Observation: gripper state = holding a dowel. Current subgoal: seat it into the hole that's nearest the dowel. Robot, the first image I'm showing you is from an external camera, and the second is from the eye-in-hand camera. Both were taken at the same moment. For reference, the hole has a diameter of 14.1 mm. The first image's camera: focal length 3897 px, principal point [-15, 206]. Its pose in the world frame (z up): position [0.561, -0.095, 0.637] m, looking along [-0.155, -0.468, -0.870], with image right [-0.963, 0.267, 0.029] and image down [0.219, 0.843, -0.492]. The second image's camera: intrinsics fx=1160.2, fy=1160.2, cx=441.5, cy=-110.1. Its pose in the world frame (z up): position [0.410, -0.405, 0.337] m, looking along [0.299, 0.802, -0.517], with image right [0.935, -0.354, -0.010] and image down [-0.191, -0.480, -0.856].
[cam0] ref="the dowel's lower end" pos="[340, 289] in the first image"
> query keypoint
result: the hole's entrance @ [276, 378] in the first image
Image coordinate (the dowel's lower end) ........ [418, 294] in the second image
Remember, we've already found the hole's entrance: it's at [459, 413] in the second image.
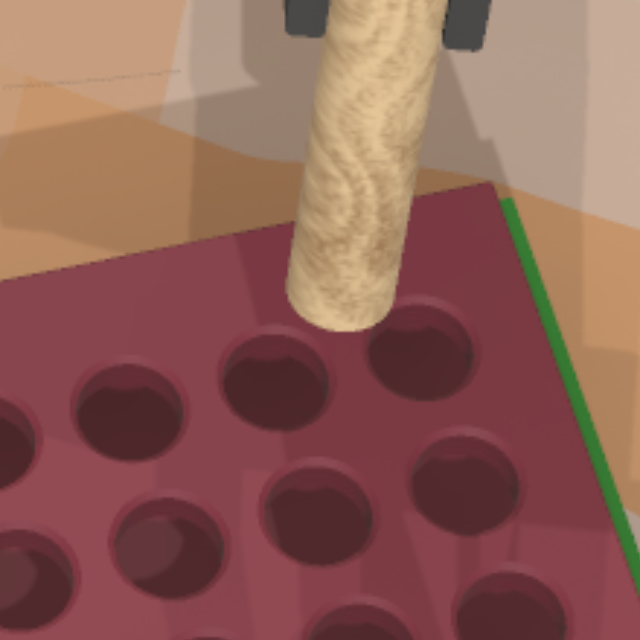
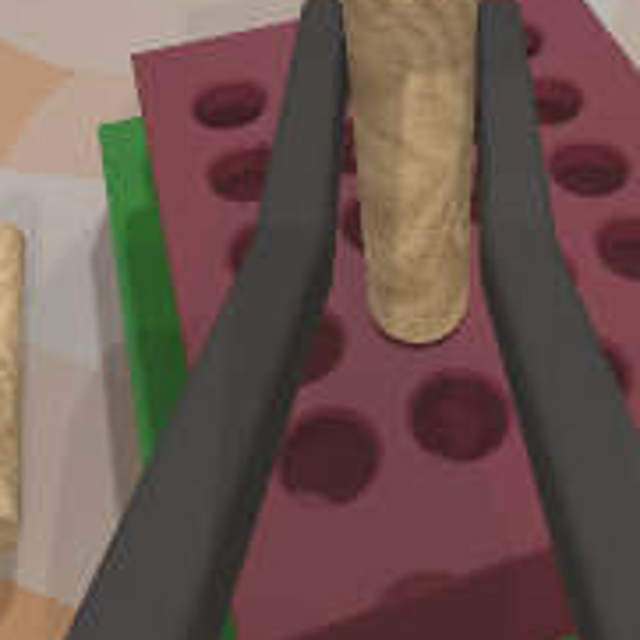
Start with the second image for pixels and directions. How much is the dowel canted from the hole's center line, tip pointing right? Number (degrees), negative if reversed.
0

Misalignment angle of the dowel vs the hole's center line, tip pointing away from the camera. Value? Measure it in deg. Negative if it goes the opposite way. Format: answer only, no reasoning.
+12
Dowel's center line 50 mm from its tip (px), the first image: [385, 13]
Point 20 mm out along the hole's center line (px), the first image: [291, 306]
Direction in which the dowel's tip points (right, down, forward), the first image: [-0.04, 0.66, 0.75]
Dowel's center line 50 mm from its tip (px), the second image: [411, 61]
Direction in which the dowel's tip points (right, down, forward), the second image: [0.00, 0.74, 0.68]
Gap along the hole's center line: 25.9 mm
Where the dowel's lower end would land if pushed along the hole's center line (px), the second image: [421, 412]
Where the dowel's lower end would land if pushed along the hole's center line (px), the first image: [319, 383]
